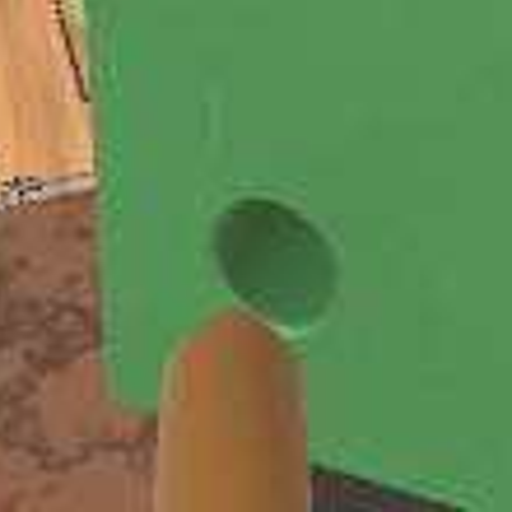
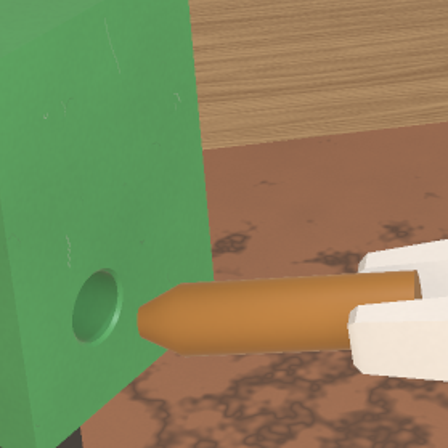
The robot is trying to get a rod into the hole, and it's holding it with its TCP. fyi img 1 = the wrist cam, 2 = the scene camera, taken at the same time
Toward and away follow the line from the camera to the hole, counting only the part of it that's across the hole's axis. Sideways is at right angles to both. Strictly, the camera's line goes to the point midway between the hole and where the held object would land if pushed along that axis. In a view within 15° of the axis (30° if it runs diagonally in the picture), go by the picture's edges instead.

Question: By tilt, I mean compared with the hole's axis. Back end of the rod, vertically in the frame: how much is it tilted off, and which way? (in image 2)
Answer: 20°, up
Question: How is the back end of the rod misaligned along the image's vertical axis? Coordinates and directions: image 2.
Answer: Tilted up
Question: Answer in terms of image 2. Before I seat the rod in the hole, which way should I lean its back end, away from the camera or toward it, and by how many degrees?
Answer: Toward the camera, by 16 degrees.
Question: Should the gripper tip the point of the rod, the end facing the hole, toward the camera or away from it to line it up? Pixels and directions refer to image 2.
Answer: Away from it
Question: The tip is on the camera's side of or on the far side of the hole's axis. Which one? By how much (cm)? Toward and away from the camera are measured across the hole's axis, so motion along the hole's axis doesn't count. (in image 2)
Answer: Camera's side, 0.01 cm
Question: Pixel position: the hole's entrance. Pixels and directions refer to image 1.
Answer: (273, 268)
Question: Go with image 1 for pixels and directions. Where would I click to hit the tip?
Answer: (232, 333)
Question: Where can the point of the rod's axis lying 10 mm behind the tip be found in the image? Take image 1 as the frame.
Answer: (232, 437)
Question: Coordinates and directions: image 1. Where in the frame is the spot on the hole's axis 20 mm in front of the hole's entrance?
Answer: (143, 482)
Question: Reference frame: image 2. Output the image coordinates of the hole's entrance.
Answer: (98, 307)
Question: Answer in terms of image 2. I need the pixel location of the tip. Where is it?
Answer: (141, 321)
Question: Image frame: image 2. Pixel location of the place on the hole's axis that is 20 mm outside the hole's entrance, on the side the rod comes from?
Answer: (227, 350)
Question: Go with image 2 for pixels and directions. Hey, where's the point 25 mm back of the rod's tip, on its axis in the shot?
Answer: (339, 312)
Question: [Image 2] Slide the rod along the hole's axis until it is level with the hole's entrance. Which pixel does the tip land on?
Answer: (97, 307)
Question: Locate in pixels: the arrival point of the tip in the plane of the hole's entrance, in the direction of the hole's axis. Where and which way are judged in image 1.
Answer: (272, 267)
